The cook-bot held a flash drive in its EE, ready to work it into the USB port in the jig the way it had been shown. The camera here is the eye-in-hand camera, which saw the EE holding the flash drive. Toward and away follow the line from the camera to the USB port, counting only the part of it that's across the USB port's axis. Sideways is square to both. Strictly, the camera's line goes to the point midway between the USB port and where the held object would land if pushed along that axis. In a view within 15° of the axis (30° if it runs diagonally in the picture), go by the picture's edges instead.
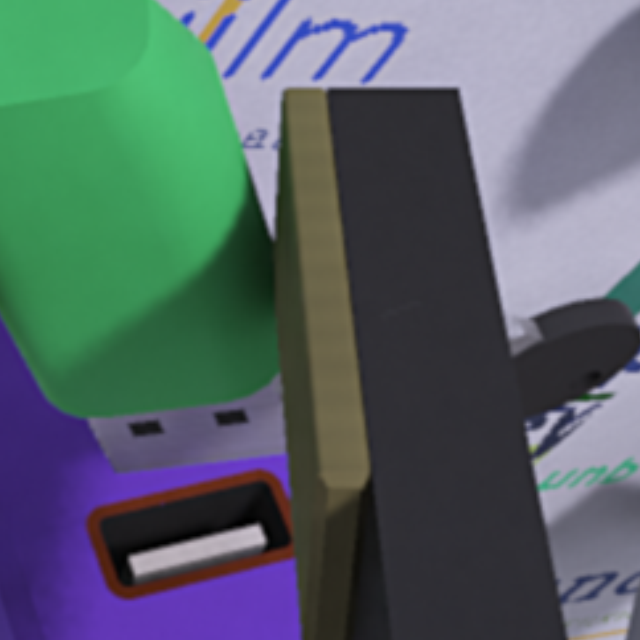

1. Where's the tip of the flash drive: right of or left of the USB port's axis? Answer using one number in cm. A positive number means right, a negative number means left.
-0.2
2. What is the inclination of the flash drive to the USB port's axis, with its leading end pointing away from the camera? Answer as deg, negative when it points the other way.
10
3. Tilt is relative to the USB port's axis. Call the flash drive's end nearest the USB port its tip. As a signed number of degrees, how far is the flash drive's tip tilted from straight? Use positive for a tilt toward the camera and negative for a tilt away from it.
-10°
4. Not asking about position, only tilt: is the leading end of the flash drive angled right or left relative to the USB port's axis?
Right
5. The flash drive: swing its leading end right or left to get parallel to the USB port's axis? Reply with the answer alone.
Left
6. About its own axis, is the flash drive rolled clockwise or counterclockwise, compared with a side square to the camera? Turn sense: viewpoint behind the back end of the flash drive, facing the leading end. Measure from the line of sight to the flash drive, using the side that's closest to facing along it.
Clockwise
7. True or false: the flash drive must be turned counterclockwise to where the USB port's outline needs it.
True
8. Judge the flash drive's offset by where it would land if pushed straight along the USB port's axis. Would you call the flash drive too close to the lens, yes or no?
No
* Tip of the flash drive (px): (206, 433)
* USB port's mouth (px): (196, 532)
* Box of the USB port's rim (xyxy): [95, 478, 295, 590]
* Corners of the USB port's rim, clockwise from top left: (95, 519), (267, 478), (295, 545), (120, 590)
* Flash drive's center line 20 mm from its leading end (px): (134, 267)
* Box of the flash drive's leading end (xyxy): [114, 390, 301, 476]
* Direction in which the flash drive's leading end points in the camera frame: [0.23, 0.57, 0.79]
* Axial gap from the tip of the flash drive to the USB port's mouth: 1.1 cm
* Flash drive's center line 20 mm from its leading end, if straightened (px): (282, 263)
